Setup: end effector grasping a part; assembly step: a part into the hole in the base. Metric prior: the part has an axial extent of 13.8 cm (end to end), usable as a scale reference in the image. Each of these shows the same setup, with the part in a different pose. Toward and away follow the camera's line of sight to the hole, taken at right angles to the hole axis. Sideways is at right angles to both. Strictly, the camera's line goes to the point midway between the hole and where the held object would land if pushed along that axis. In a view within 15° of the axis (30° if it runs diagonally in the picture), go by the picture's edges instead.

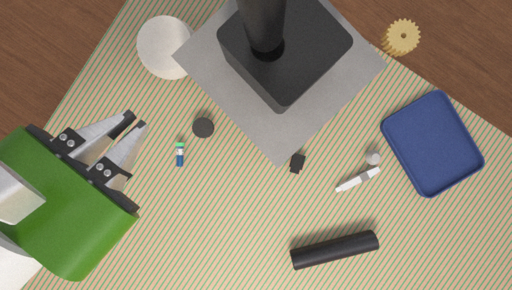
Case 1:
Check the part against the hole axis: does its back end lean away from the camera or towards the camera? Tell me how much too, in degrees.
4.3° towards
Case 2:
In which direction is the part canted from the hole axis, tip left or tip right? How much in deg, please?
2.9° right

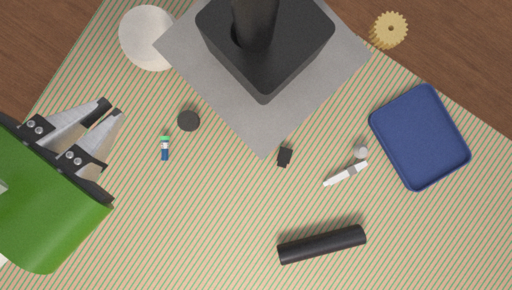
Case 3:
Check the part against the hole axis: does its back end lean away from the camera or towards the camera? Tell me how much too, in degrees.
3.6° towards
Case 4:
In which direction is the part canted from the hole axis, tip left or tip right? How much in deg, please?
0.3° right

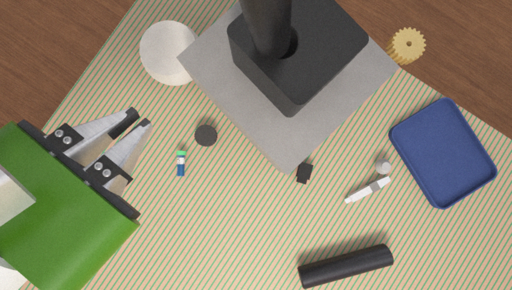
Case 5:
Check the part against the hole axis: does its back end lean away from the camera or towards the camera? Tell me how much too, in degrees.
6.0° towards
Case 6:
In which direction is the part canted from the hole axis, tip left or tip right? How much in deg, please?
6.1° right

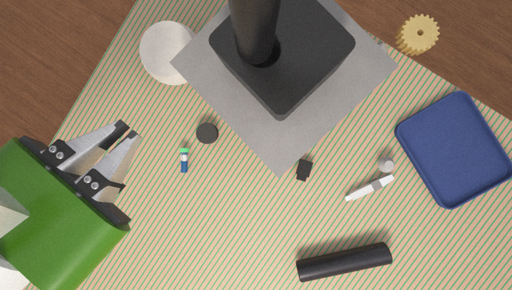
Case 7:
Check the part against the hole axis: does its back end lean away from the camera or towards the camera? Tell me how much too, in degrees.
0.3° away
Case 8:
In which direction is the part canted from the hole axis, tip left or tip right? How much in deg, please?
5.6° left

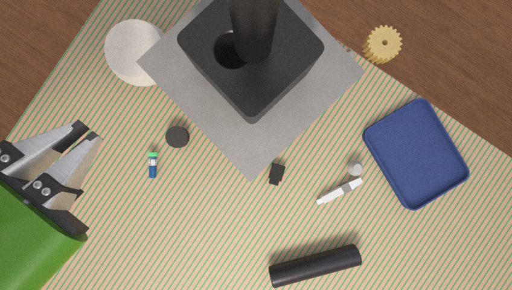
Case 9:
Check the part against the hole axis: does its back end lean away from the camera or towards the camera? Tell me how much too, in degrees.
0.2° towards
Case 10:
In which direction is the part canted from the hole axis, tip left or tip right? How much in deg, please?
0.2° left

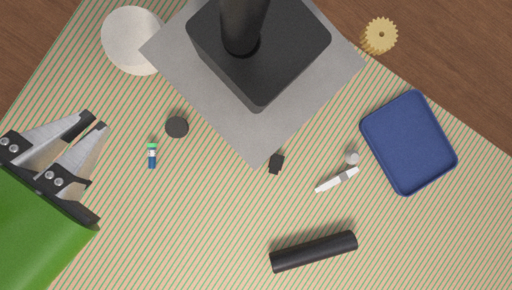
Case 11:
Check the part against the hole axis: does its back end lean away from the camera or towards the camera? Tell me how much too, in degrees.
2.0° towards
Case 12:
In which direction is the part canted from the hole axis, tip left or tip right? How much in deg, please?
3.1° left

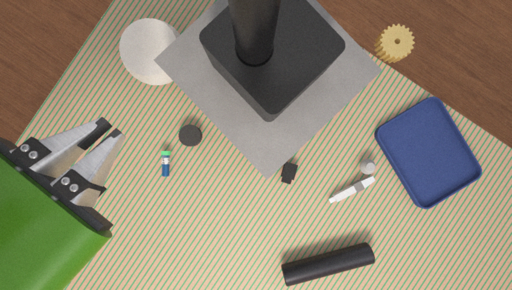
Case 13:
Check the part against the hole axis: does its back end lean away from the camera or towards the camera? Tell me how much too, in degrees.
0.0°
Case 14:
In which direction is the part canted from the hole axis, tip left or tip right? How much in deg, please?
0.0°

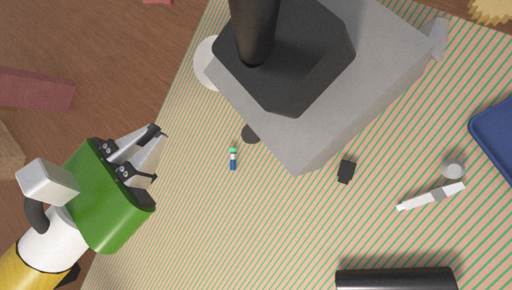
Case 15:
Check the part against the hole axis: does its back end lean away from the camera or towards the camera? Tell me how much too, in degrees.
22.8° towards
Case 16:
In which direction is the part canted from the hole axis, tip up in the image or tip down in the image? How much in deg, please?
17.9° down
